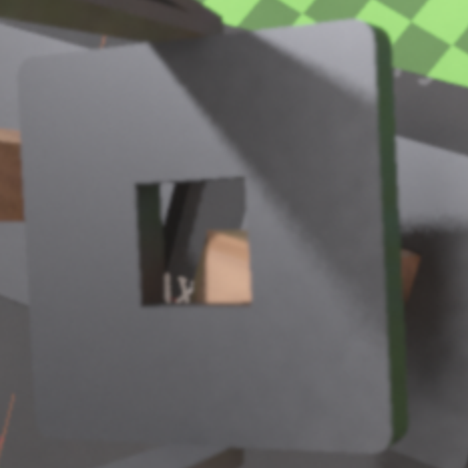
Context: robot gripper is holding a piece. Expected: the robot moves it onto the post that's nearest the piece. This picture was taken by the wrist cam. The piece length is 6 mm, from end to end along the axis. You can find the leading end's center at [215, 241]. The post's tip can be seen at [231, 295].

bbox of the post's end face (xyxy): [190, 248, 274, 343]
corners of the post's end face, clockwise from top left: [209, 248], [274, 271], [254, 343], [190, 319]
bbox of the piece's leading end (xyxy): [45, 23, 410, 444]
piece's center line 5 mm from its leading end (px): [196, 242]
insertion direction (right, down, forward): [0.41, 0.00, 0.91]
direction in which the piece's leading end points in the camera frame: [0.42, -0.04, 0.91]
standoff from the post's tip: 3.8 mm
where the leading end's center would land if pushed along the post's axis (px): [229, 241]
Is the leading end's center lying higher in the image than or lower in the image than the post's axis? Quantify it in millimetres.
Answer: higher, 7.1 mm
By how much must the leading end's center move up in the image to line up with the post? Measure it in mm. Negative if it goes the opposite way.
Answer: -7.1
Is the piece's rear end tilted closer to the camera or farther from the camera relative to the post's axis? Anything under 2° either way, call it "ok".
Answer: ok
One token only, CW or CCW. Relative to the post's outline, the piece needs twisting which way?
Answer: CW
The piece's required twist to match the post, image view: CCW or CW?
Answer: CW
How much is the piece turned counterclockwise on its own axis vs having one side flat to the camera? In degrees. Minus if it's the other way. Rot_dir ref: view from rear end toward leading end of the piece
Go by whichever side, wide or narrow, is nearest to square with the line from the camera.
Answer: -2.5
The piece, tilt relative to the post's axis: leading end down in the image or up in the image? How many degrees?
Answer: up, 2.3°
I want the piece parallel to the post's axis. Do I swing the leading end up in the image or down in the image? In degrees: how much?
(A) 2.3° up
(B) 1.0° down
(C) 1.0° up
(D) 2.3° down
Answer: D
